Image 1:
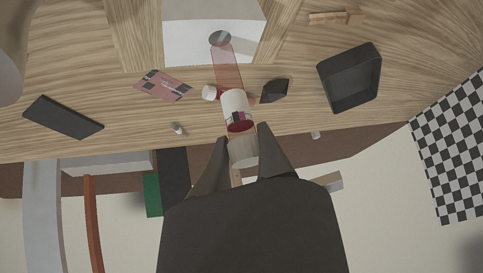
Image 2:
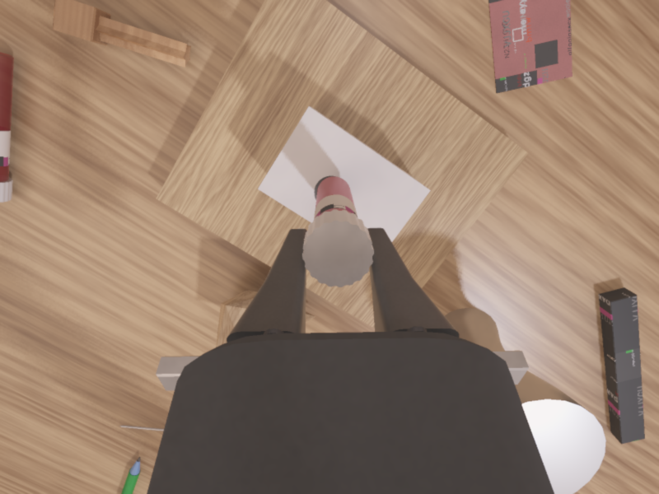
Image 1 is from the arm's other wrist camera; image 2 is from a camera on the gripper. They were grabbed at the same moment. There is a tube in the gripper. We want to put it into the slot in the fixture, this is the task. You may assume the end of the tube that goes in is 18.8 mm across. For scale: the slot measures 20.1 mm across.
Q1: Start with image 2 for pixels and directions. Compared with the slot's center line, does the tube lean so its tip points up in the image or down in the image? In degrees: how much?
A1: 0°
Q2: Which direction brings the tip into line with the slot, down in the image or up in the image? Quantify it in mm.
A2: Down, 1.9 mm
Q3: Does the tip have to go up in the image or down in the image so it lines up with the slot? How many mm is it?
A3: Down, 1.9 mm
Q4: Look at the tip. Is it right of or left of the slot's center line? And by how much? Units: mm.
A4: Right, 1.5 mm
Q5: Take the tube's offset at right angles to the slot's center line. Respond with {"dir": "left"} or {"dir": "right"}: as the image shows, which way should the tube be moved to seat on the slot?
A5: {"dir": "left"}
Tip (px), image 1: (221, 48)
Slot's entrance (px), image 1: (219, 38)
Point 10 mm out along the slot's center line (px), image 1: (221, 46)
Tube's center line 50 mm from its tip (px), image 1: (233, 96)
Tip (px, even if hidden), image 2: (333, 192)
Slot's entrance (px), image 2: (331, 192)
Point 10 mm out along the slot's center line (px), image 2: (331, 196)
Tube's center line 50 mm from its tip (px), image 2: (335, 215)
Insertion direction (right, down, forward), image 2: [-0.02, -0.30, 0.95]
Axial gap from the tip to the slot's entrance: 9.4 mm
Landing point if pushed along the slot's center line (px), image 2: (333, 189)
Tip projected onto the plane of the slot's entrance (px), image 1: (219, 40)
